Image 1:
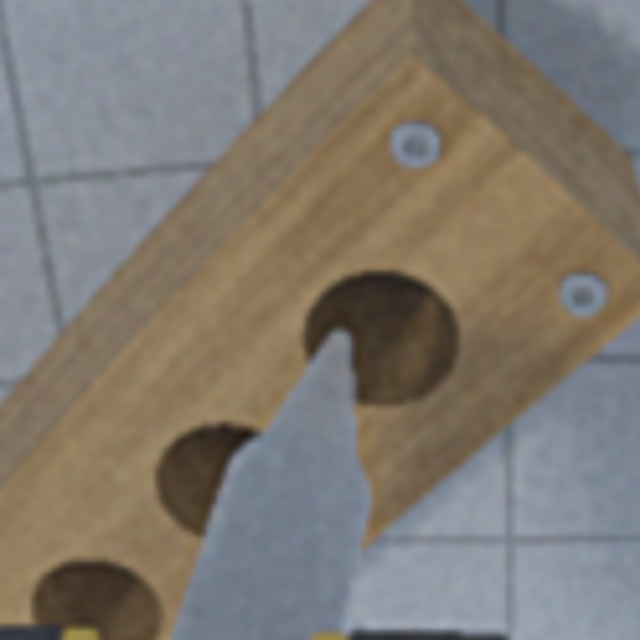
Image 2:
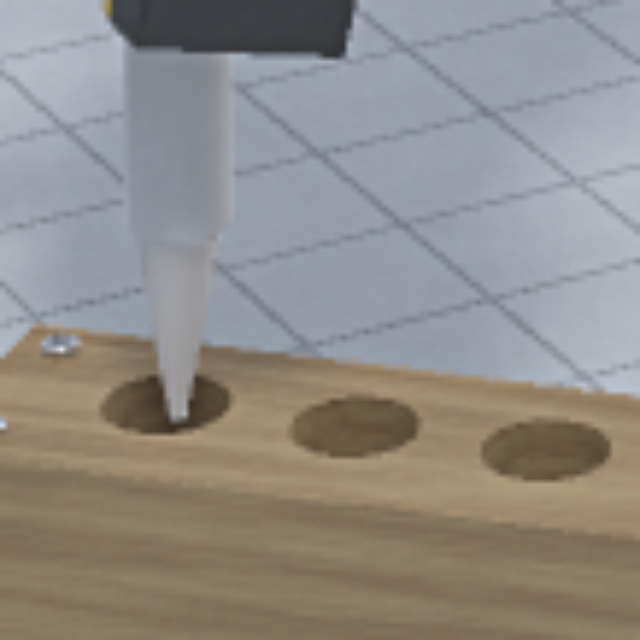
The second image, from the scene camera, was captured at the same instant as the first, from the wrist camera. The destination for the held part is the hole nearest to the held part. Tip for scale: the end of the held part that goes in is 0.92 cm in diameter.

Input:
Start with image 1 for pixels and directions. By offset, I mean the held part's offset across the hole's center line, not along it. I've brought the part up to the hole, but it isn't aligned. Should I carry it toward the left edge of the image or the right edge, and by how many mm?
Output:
The right edge, 3.7 mm

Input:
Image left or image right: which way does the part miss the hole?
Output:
Image left

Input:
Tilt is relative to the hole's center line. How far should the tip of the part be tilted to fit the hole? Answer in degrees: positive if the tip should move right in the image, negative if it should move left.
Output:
-5°
